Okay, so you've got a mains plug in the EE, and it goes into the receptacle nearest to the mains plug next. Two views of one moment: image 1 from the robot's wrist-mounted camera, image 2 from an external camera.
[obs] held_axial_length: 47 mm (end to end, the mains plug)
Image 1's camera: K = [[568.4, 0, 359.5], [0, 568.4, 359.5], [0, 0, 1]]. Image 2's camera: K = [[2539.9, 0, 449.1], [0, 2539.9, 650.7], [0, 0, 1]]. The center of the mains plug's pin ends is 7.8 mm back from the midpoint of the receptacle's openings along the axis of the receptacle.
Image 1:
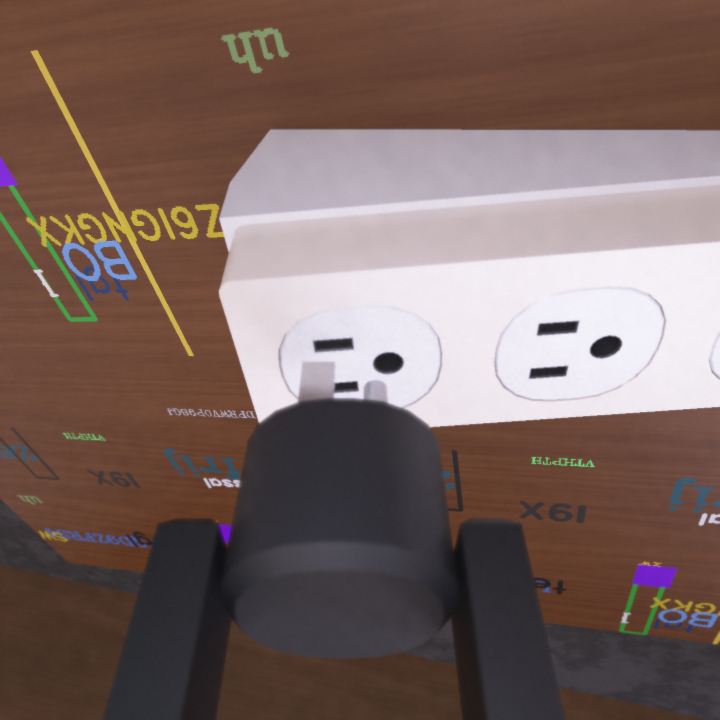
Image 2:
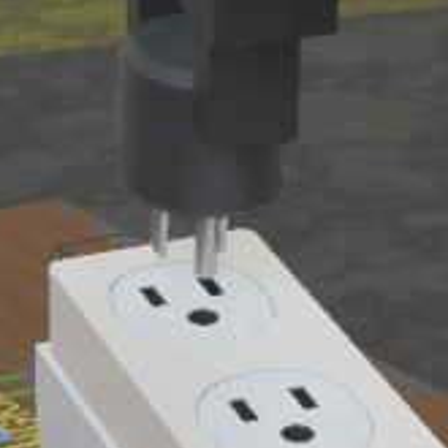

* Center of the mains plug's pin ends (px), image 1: (346, 386)
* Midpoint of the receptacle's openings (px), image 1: (360, 365)
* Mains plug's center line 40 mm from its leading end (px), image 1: (340, 574)
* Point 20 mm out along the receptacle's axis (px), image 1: (363, 439)
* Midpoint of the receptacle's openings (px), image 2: (191, 303)
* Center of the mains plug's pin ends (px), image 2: (195, 260)
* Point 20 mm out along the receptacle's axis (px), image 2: (193, 215)
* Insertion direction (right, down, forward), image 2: [-0.08, 0.79, 0.61]
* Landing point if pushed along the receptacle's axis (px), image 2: (195, 294)
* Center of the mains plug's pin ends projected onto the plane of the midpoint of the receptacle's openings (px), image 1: (345, 359)
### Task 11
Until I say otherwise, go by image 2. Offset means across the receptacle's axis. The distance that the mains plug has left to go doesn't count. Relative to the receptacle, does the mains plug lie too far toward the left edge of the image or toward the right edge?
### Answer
It lies too far toward the right edge.
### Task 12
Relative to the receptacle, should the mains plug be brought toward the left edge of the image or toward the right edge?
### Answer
It should be brought toward the left edge.
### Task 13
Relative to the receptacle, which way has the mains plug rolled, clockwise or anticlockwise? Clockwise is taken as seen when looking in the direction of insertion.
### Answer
Clockwise
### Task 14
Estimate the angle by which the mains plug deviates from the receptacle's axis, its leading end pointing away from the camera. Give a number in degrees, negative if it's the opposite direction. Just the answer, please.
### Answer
-2
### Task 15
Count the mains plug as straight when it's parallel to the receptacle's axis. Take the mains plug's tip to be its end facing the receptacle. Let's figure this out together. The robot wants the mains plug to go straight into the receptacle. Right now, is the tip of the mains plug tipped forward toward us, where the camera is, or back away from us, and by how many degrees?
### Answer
Forward toward us, 2 degrees.
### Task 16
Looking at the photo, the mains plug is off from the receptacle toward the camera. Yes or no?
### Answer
No
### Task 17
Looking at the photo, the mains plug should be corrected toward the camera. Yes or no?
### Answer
Yes
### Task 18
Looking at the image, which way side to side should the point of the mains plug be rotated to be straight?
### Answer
Right
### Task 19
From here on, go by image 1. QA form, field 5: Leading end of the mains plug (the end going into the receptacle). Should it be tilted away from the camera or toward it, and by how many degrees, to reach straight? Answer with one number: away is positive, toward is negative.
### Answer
-2°
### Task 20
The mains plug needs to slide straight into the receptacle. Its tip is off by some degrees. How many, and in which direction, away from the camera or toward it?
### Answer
2 degrees, away from the camera.
